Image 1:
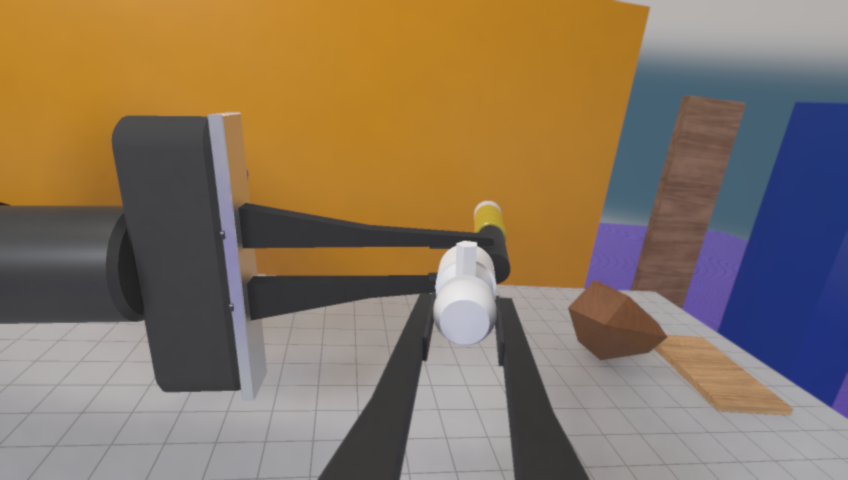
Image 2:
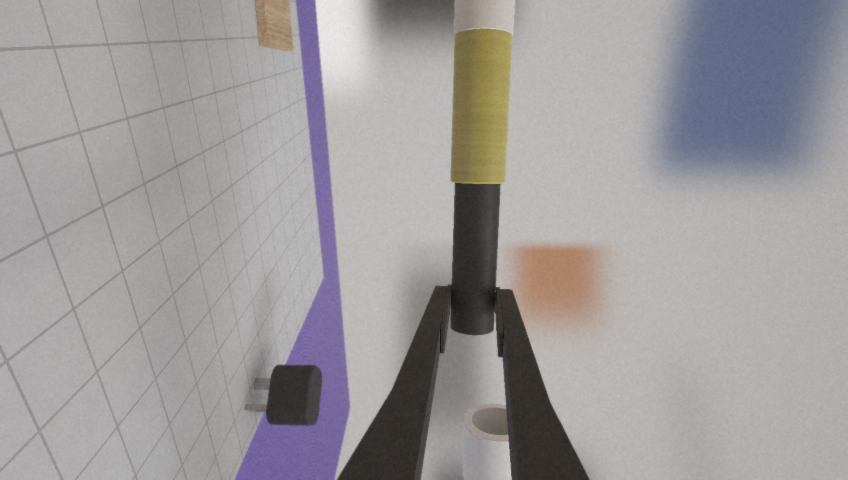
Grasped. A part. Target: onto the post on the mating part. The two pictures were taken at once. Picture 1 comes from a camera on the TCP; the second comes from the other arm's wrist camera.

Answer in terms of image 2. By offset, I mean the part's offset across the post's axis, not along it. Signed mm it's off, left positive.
-9.4 mm
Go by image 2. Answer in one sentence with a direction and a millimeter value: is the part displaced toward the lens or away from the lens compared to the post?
It is displaced 12.2 mm toward the lens.
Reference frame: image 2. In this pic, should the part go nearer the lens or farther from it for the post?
Farther
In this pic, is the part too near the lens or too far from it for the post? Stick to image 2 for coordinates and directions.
Too near
